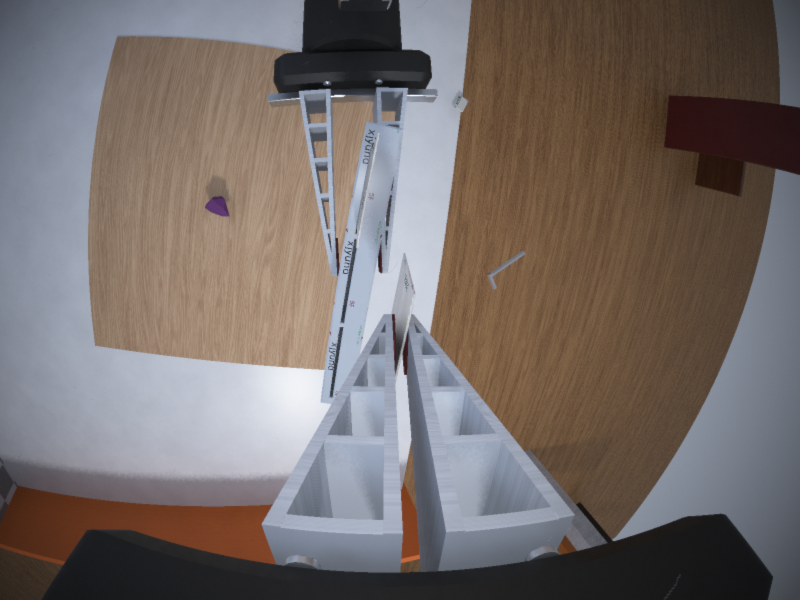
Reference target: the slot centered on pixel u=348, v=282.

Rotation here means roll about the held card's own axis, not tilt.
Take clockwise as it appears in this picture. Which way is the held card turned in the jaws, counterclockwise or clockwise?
Clockwise
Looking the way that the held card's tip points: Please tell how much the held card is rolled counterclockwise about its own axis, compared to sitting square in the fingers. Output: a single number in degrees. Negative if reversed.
-10
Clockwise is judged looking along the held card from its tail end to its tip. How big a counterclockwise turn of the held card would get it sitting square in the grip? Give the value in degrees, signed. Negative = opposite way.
10
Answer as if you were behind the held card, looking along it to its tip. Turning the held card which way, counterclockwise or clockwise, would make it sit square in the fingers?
Counterclockwise
